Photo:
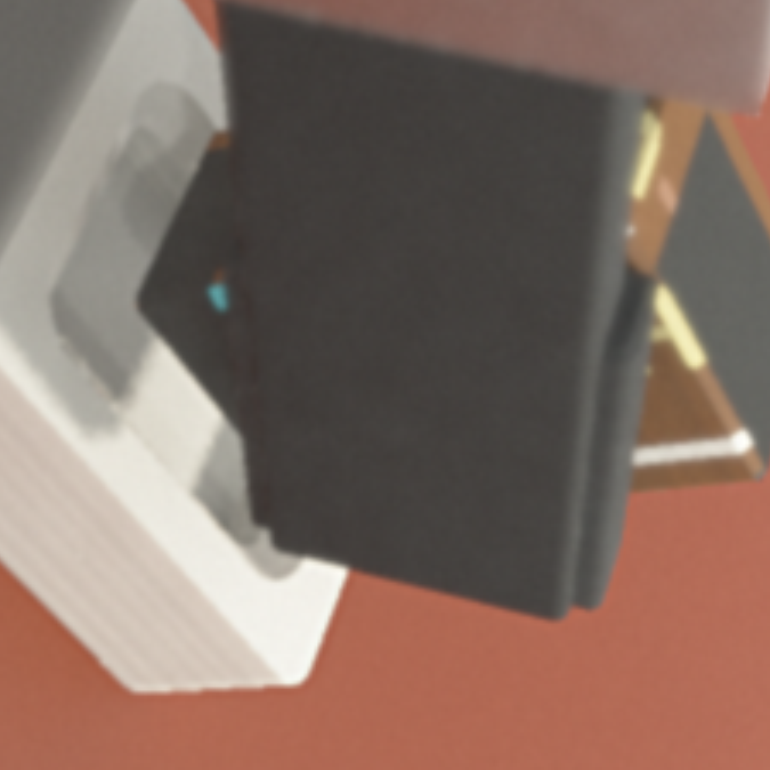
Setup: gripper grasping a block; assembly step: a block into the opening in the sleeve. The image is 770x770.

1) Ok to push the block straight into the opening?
Yes. It's lined up and straight, so push it straight in.
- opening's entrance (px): x=225, y=339
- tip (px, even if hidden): x=261, y=335
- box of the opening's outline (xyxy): [68, 105, 357, 558]
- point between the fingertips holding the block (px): x=483, y=399
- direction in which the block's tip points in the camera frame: [-0.85, 0.01, 0.52]
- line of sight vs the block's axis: 53.3 degrees
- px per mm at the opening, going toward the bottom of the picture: 18.8
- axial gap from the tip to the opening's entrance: 2.4 mm
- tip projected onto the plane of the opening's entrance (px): x=226, y=340
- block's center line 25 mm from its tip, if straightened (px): x=674, y=267
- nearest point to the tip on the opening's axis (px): x=260, y=333
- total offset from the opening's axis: 0.1 mm
